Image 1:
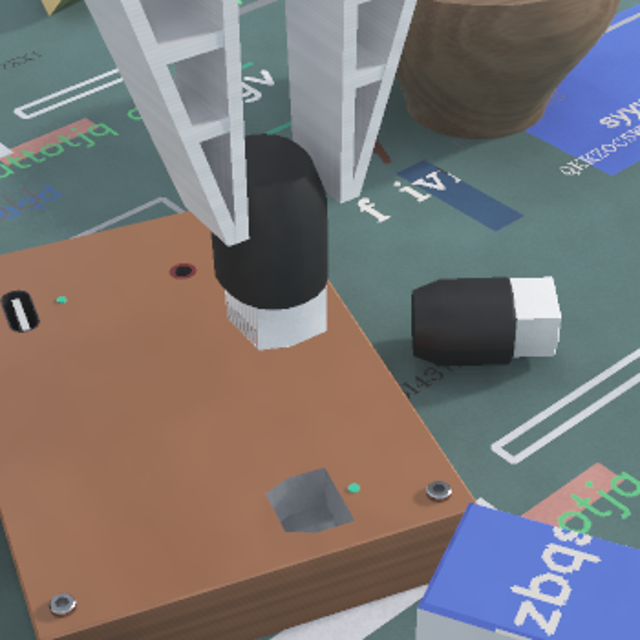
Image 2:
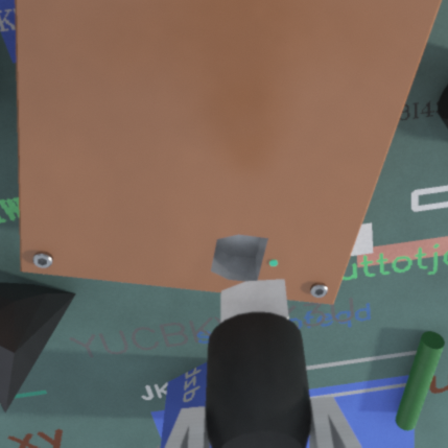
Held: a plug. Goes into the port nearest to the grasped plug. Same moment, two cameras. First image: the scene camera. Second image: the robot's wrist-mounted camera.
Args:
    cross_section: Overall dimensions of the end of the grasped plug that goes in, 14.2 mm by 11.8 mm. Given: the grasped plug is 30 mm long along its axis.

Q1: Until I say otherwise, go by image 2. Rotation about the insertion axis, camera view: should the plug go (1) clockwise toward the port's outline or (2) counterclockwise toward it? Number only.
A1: 1
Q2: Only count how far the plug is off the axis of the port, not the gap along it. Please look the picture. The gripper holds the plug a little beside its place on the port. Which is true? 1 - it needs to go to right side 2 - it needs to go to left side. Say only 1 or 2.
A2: 2
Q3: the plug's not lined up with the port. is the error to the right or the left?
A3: to the right
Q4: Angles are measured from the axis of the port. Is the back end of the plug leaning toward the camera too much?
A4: No
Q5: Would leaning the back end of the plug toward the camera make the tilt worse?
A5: No
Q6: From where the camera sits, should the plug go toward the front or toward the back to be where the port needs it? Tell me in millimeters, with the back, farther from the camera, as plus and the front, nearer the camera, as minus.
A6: +13.3 mm
